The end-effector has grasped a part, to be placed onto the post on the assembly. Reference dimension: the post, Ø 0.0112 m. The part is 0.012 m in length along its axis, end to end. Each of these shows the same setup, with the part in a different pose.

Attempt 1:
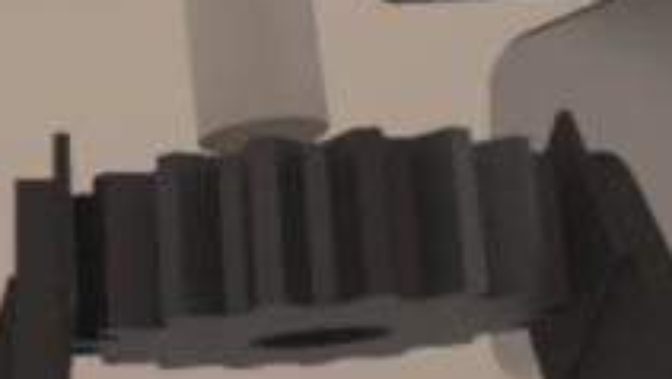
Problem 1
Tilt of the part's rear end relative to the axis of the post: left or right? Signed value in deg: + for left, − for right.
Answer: 3
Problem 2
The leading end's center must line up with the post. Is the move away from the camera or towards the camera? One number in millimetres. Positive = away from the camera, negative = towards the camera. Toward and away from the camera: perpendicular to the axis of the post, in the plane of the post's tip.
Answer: -1

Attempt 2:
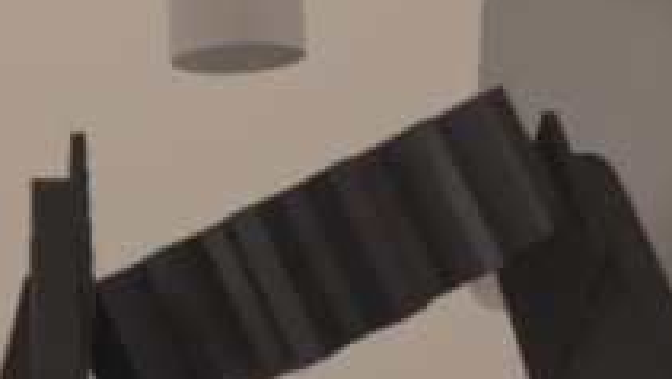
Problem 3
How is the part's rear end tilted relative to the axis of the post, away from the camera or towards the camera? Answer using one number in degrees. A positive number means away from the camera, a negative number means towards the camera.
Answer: 5
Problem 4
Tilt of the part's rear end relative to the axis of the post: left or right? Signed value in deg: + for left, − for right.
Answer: -23
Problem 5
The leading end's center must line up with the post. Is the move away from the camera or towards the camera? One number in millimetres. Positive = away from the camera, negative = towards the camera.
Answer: -5

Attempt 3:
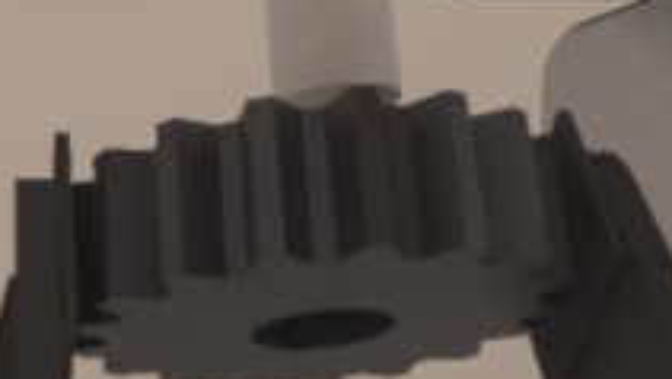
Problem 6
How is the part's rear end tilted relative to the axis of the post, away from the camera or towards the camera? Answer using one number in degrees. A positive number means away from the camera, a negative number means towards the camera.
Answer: -8
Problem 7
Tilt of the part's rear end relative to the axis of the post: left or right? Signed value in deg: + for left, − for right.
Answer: -1
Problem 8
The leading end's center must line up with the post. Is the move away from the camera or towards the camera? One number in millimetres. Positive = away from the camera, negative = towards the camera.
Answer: 2

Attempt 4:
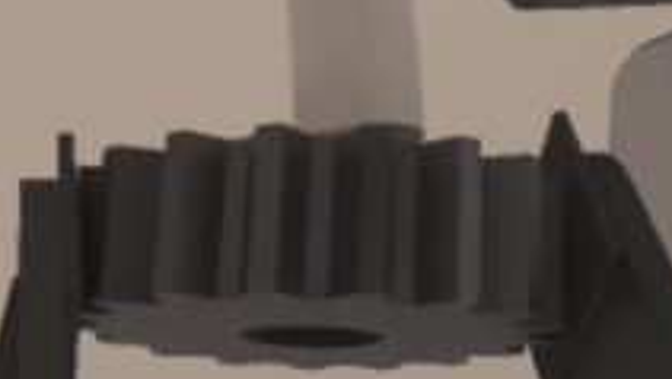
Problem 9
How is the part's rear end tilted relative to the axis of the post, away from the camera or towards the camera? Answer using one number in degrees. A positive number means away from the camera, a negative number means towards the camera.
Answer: -1
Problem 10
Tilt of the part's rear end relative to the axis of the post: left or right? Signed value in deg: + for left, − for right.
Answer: 6
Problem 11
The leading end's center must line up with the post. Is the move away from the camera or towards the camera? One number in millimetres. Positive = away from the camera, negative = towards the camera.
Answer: 1

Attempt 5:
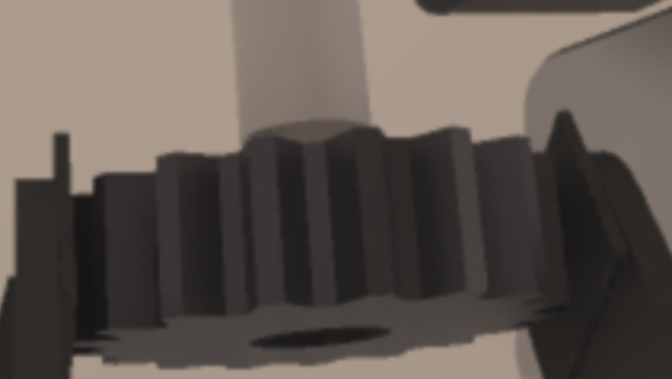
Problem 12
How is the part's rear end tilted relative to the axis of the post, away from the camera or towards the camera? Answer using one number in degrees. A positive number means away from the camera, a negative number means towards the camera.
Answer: 0
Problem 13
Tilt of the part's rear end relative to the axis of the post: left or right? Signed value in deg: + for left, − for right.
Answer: 0
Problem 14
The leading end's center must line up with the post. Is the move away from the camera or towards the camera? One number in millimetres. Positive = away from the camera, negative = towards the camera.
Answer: 0

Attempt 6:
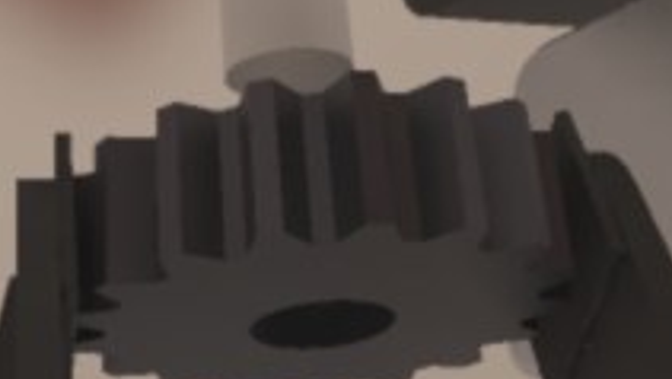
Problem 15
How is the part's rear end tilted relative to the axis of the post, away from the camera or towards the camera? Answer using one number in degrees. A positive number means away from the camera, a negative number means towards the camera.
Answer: -6
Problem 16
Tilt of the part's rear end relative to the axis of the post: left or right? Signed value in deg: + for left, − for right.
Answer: 0
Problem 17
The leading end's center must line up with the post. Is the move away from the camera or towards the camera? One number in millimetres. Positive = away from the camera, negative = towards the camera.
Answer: -1

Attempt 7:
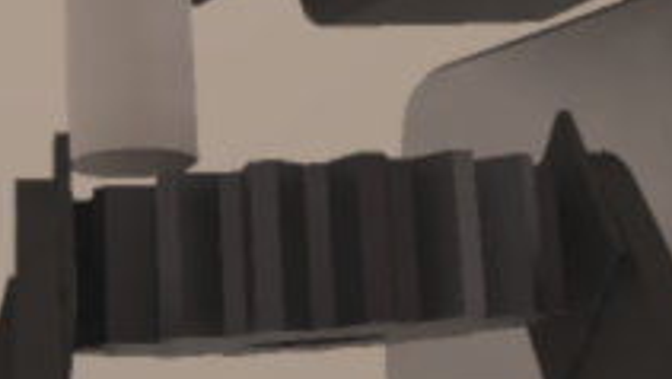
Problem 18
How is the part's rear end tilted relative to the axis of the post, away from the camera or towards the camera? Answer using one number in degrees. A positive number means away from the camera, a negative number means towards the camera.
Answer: 4
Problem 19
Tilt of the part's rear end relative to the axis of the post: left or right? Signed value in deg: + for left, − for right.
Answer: 0
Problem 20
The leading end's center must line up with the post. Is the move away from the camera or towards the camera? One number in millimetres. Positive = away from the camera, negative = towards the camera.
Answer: 1

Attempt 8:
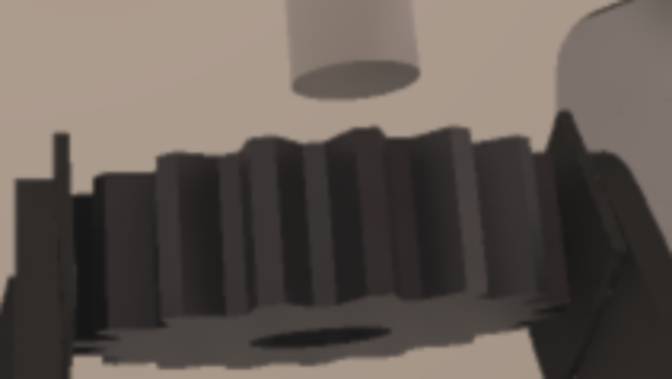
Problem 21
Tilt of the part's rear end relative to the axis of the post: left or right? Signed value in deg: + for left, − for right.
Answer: -1
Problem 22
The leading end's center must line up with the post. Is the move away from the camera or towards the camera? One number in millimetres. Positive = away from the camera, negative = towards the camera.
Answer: 1
